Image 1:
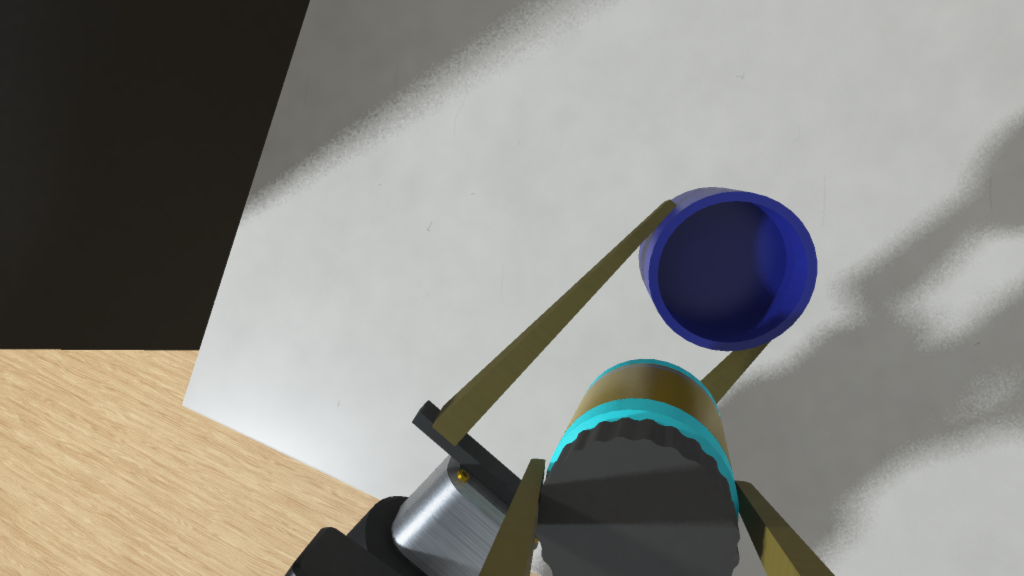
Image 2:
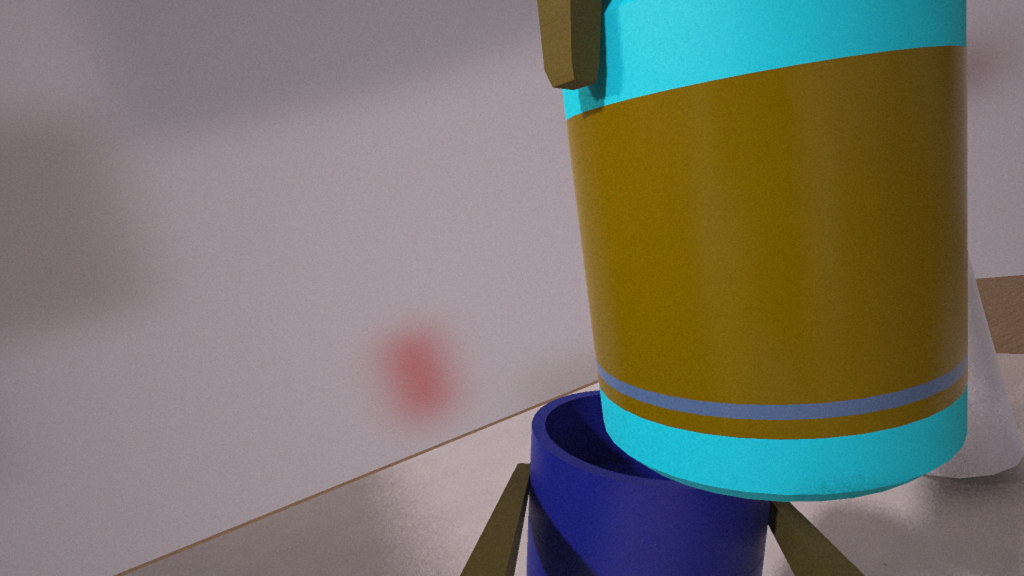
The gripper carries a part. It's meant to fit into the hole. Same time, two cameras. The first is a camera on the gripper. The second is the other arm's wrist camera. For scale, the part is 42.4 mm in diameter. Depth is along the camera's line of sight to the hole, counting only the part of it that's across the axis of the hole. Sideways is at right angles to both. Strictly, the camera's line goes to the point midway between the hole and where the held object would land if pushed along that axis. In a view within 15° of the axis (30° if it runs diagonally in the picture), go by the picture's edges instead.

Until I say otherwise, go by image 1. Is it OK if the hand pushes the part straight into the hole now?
Not yet. Swing the part's tail end 5° right and 9° away from the camera, pivoting on its leading end. Move the part 45.3 mm right and 23.1 mm toward the camera. Then slide it straight in.
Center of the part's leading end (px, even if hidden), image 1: (648, 425)
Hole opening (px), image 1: (731, 273)
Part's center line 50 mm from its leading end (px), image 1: (637, 500)
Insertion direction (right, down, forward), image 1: [0.12, -0.21, 0.97]
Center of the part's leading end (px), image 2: (765, 421)
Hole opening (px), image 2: (648, 429)
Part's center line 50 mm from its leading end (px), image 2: (737, 24)
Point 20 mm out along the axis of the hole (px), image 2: (654, 343)
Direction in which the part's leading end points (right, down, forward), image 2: [0.15, 0.97, 0.18]
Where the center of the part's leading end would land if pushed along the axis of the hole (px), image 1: (641, 395)
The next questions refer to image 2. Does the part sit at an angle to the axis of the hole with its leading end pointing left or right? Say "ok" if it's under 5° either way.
Right
